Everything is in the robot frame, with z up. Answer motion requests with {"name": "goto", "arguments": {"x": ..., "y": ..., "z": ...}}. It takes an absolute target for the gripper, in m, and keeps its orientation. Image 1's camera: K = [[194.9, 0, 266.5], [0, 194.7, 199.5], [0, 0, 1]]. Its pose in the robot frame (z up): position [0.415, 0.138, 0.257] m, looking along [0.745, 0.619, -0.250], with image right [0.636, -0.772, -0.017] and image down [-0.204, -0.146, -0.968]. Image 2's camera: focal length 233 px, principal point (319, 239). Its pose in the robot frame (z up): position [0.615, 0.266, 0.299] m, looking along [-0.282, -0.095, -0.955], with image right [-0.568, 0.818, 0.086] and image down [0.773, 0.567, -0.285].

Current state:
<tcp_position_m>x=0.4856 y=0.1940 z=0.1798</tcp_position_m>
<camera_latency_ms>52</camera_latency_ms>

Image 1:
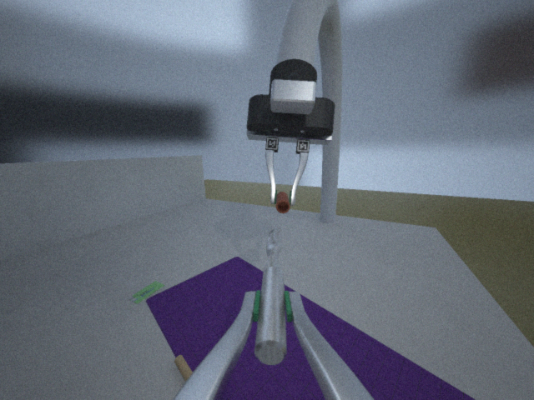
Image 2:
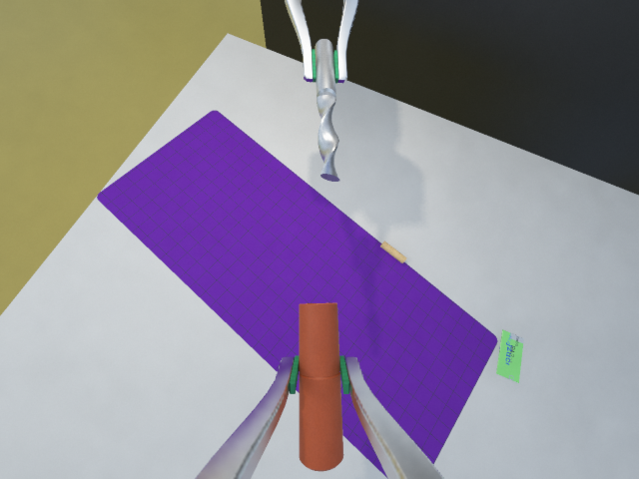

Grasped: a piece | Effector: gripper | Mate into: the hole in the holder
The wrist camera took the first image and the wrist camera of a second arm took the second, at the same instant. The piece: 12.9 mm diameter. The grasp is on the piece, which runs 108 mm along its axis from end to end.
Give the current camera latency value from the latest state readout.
52 ms
